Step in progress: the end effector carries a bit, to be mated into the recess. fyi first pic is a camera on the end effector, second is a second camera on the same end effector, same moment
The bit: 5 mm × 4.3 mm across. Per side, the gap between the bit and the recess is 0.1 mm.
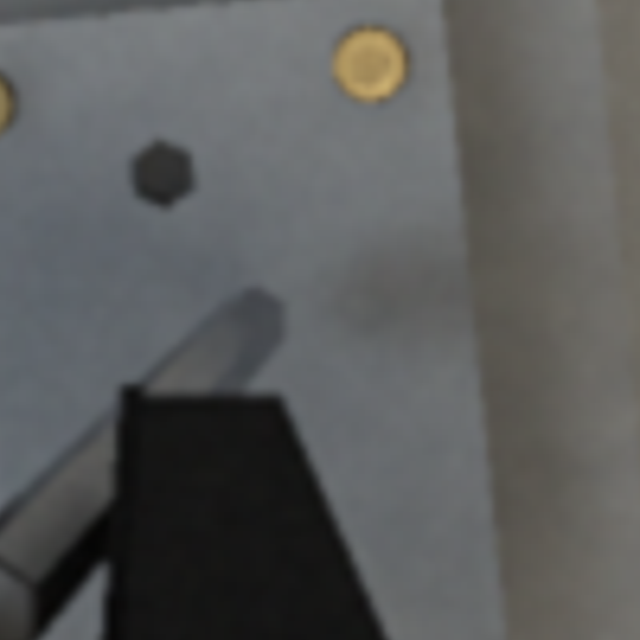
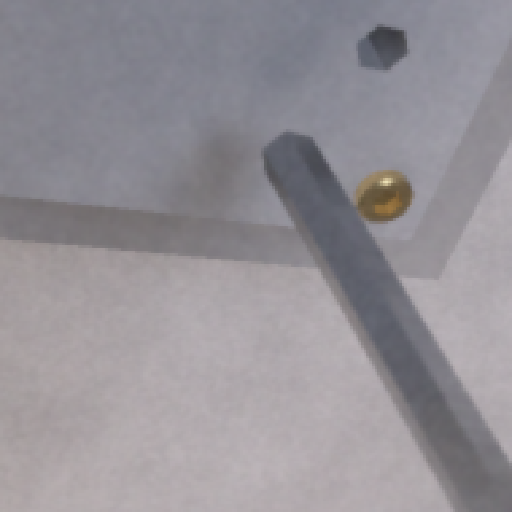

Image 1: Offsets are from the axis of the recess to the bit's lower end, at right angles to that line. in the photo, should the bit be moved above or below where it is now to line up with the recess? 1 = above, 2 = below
1
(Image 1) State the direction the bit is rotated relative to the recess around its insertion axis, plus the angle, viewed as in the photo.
clockwise, 7°
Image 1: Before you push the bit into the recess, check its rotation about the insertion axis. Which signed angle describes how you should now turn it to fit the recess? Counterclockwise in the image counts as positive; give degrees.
+7°
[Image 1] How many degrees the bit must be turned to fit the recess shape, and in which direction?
7° counterclockwise
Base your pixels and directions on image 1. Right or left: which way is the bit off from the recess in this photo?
It's off to the right.
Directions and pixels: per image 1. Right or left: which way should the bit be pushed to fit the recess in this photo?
It should be pushed to the left.
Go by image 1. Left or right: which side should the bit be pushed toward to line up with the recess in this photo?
left
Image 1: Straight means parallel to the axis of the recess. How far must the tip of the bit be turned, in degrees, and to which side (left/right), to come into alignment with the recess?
6 degrees, left
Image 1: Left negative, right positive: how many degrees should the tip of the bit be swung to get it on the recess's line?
-6°
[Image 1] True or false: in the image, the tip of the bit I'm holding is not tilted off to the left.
True
